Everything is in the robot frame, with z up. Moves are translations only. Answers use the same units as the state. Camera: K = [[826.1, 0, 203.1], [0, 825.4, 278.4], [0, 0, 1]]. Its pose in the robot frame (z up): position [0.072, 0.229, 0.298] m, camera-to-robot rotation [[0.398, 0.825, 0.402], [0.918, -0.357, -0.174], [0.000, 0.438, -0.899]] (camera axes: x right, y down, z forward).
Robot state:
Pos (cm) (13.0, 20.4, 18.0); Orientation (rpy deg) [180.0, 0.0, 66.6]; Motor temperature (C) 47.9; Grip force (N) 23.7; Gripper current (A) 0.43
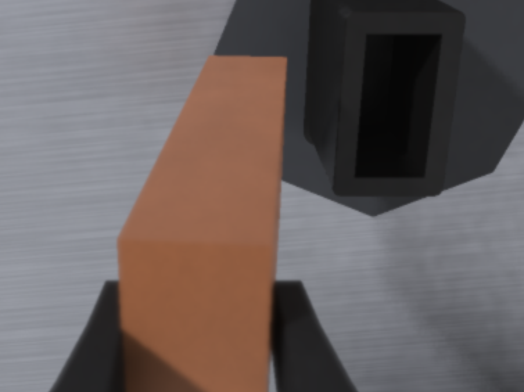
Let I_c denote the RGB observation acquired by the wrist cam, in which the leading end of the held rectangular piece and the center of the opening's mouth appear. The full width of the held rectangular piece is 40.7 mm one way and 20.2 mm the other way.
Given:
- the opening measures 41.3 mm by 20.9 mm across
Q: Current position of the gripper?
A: (13.0, 20.4, 18.0)

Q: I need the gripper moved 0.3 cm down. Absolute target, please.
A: (13.0, 20.4, 17.7)
